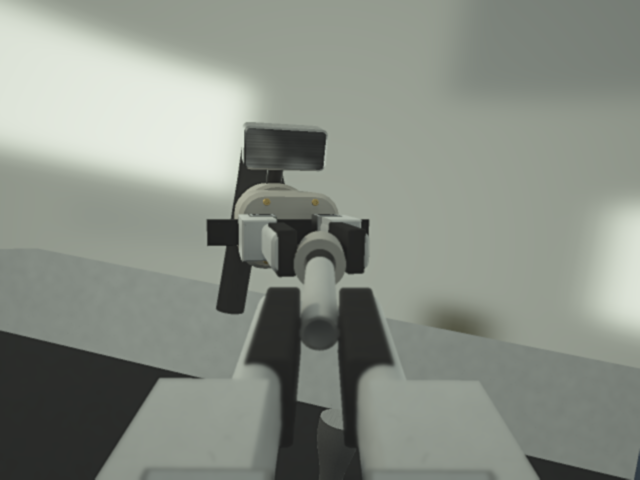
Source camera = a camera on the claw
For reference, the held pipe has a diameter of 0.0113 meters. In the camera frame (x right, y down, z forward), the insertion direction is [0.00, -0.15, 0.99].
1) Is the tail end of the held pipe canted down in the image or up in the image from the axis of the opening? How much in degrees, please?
8 degrees down
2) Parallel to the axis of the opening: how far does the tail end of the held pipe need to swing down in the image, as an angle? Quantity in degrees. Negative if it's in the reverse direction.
-8
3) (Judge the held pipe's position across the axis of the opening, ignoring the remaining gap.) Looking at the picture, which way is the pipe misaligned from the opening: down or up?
Up
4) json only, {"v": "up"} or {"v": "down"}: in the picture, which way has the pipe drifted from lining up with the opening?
{"v": "up"}
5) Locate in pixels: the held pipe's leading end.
(319, 270)
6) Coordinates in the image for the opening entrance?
(319, 264)
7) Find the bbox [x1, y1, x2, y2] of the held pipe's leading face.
[305, 256, 333, 283]
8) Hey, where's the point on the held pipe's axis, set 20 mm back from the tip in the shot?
(319, 291)
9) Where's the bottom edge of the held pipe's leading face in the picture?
(319, 283)
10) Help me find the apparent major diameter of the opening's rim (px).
32
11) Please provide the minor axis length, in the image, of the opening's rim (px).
31
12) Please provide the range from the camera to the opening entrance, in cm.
17.3 cm
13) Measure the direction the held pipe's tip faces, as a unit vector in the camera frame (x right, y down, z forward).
[0.00, -0.29, 0.96]
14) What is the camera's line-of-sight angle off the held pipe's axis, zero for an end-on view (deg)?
21
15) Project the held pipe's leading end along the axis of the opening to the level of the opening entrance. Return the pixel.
(320, 260)
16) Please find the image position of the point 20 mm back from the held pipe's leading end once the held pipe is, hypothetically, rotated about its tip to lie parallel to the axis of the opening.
(319, 283)
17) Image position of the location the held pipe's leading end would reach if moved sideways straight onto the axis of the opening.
(319, 275)
